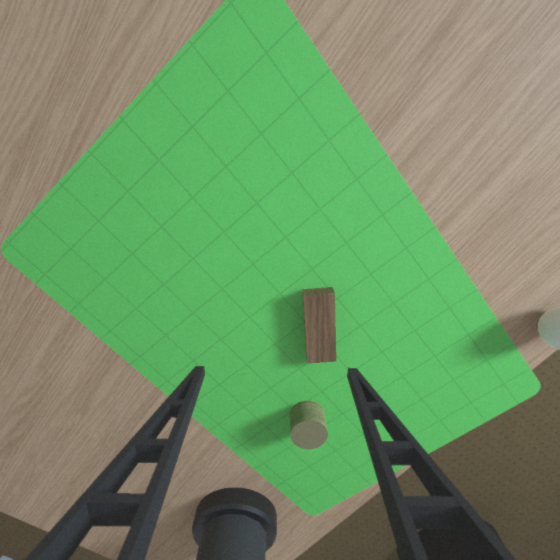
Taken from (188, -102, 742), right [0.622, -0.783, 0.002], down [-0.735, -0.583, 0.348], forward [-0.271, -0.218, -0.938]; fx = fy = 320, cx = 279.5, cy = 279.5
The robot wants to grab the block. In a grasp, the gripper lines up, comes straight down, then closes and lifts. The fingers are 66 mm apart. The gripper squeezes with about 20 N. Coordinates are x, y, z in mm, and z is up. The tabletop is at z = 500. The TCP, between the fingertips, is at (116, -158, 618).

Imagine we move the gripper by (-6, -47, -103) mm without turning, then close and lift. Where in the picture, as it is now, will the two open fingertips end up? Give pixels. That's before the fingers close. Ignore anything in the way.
(277, 326) and (359, 327)

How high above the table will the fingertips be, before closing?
15 mm

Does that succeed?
No

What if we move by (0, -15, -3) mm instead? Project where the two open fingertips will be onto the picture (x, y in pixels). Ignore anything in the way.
(232, 383) and (369, 384)

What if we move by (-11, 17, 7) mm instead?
(155, 377) and (305, 378)

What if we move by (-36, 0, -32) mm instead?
(182, 377) and (294, 378)

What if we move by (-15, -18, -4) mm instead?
(219, 405) and (352, 406)

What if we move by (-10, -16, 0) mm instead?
(220, 401) and (357, 403)

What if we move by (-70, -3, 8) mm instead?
(127, 474) and (259, 476)

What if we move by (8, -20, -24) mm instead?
(253, 352) and (375, 354)
